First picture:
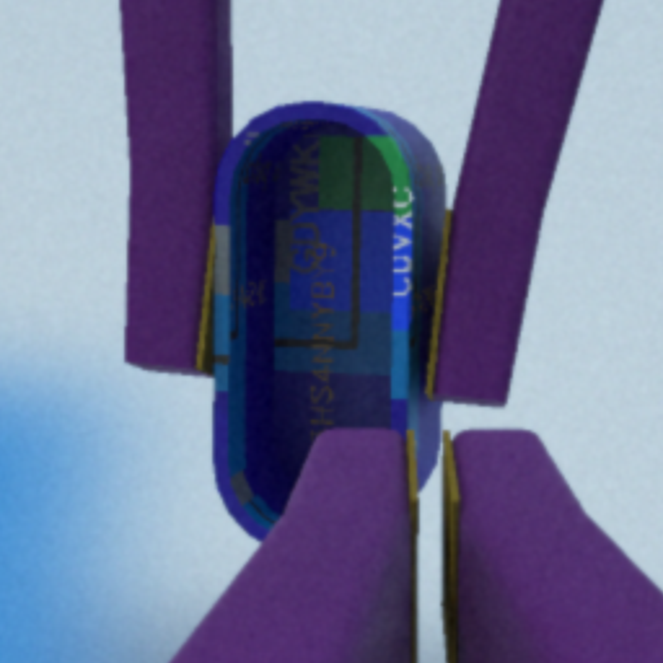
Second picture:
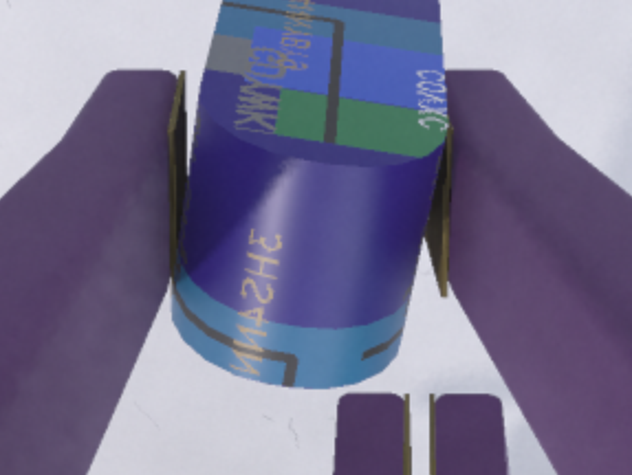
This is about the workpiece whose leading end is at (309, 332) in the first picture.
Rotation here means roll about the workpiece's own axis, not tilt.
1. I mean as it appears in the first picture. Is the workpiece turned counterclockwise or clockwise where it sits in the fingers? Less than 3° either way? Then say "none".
Counterclockwise
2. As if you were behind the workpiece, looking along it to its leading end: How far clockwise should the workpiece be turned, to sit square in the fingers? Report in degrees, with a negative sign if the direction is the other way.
-4
